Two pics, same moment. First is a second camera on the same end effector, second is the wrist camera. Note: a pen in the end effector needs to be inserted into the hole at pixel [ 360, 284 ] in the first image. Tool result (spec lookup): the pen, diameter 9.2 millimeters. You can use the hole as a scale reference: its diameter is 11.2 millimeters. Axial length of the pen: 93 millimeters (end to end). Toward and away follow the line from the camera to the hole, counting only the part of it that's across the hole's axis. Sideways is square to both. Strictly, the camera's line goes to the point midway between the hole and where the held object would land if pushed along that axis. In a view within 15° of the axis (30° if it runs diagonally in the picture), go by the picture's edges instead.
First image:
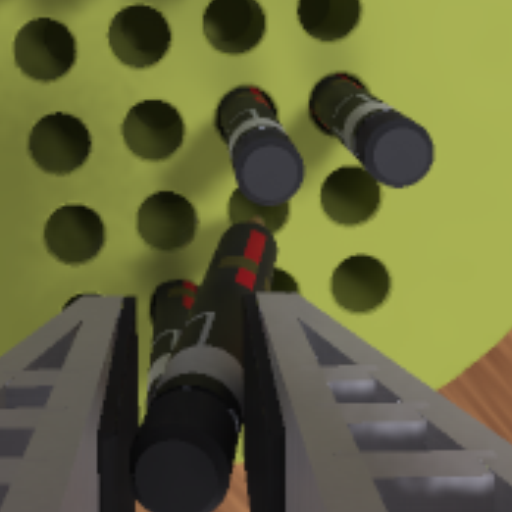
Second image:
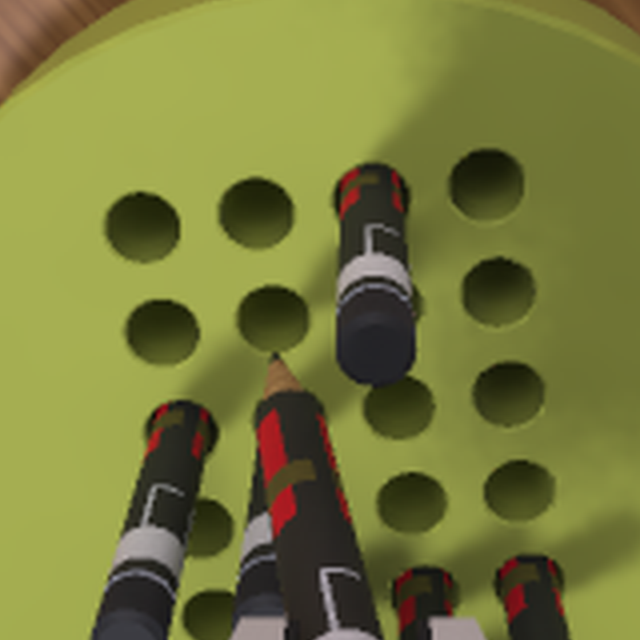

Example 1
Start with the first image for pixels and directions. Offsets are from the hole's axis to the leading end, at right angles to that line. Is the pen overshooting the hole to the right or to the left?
left
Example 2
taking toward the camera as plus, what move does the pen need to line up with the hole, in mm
-22.4 mm
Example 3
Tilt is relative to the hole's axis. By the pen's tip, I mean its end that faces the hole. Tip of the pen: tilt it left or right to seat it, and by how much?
Left by 8°
